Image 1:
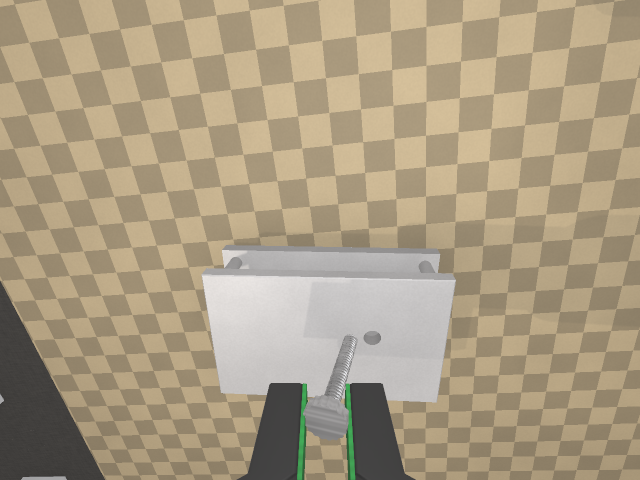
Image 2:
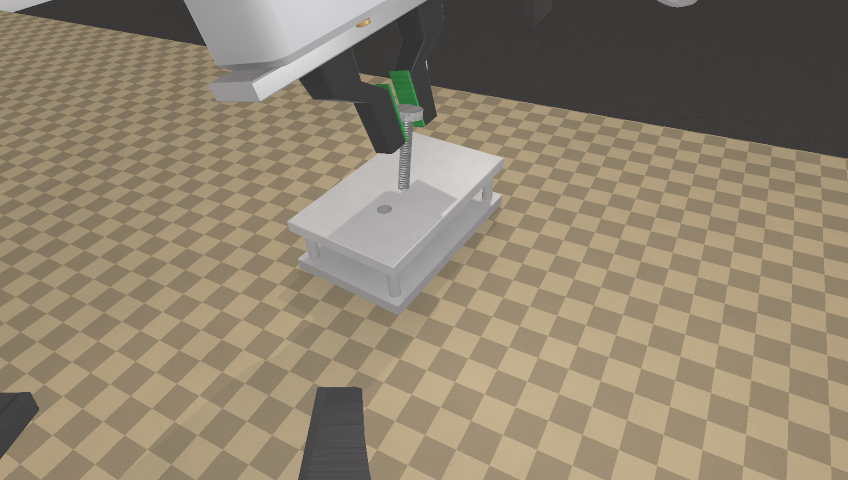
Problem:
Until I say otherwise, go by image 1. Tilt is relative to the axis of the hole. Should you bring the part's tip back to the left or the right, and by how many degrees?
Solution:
The left, 12°
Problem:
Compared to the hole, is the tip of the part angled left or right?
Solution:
Right.
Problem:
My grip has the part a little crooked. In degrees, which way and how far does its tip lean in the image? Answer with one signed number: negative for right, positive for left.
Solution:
-12°
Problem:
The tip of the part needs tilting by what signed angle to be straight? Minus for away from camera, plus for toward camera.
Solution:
+2°
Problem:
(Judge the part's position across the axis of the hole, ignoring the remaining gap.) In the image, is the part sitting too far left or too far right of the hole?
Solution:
Left
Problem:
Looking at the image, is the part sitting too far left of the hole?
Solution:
Yes
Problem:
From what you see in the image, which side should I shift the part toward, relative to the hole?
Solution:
The right
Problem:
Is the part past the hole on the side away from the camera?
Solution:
No
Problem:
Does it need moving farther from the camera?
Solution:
Yes.
